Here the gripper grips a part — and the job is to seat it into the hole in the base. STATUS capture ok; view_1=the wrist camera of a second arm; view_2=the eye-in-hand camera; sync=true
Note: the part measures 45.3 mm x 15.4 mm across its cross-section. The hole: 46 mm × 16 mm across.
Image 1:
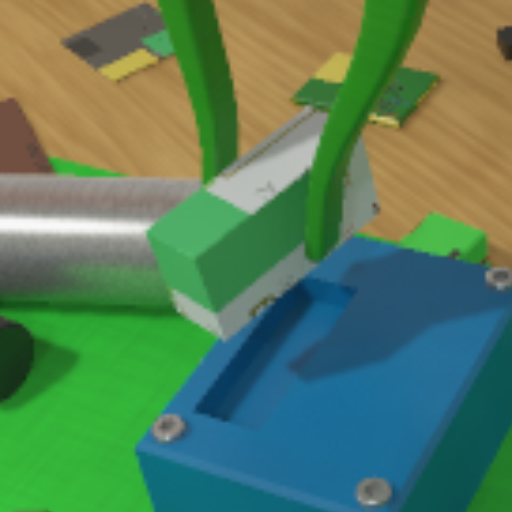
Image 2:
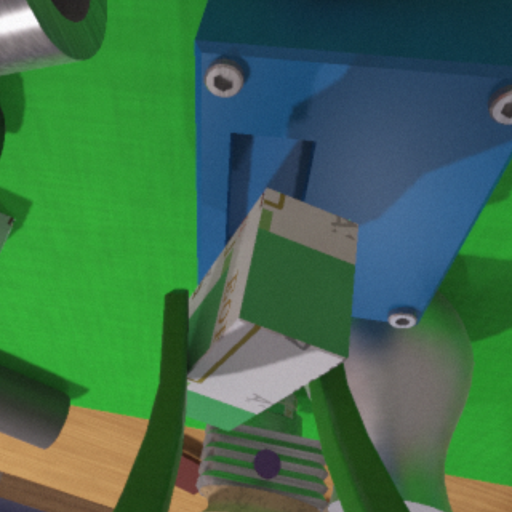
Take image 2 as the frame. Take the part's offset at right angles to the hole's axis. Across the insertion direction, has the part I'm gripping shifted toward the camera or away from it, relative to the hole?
It has shifted toward the camera.
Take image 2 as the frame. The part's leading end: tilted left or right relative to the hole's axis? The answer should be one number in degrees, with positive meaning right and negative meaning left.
4
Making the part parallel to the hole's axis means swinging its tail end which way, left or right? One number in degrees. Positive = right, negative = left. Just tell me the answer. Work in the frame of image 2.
4
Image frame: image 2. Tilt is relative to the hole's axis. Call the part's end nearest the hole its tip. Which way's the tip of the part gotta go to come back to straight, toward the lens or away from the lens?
Away
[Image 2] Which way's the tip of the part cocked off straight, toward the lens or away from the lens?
Toward
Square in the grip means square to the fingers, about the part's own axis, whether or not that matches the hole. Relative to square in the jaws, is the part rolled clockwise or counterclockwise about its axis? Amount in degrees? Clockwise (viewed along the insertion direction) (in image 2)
17° clockwise
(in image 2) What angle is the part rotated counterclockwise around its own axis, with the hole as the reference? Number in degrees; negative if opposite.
-19
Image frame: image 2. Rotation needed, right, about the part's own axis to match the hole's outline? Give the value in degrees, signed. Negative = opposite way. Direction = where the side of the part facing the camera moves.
-19
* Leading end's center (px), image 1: [281, 261]
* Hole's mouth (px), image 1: [278, 347]
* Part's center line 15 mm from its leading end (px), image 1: [263, 207]
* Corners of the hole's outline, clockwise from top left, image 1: [295, 273], [358, 288], [259, 431], [192, 411]
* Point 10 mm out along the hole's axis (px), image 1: [271, 313]
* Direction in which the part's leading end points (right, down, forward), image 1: [0.21, 0.70, 0.68]
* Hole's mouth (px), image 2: [263, 218]
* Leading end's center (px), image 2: [257, 270]
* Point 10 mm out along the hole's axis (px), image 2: [258, 254]
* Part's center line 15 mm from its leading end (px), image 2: [241, 343]
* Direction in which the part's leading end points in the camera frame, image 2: [0.24, -0.77, 0.59]
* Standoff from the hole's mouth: 18.9 mm
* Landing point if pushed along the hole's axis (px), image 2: [265, 197]
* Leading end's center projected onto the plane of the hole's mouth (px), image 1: [293, 327]
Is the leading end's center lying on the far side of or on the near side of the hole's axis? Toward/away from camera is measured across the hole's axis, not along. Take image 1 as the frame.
Far side
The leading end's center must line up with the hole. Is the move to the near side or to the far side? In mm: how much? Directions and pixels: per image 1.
5.4 mm to the near side
